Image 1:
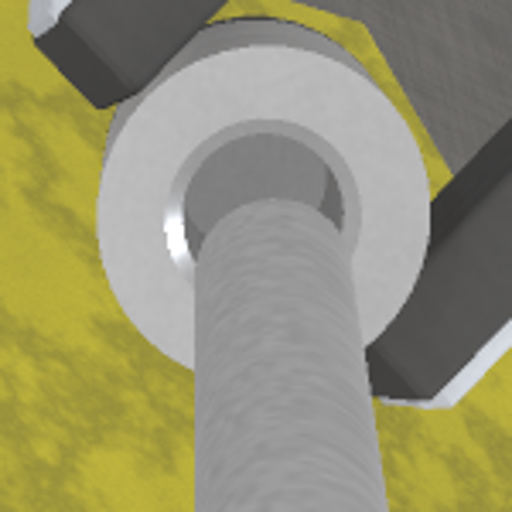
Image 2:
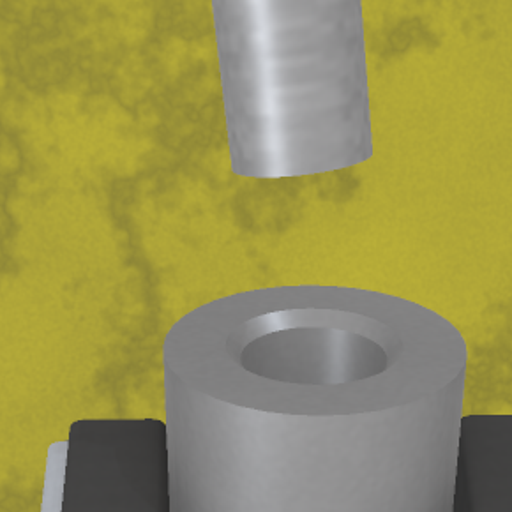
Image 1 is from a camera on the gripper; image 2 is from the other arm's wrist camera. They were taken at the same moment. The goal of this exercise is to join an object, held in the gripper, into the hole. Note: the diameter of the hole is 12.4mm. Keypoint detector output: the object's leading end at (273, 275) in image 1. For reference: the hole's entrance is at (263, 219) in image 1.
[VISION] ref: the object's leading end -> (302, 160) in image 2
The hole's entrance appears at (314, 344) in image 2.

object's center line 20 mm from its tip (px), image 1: (281, 381)
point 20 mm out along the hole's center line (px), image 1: (274, 263)
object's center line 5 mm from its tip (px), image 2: (295, 95)
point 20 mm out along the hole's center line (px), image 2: (320, 104)
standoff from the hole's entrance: 15.4 mm
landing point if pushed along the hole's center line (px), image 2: (298, 339)
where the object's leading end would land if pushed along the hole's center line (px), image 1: (264, 240)
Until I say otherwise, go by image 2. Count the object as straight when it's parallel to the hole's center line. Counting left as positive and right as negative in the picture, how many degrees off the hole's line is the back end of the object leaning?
6.9°
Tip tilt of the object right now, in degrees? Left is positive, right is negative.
-6.9°
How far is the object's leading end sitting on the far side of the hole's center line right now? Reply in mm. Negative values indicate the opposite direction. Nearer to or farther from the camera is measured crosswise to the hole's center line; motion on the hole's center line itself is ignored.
0.9
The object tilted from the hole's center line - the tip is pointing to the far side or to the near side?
near side
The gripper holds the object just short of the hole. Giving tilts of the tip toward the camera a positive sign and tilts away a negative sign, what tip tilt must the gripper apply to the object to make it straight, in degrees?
-6.9°
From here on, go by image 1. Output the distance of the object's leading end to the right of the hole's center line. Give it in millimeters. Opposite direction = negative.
0.1
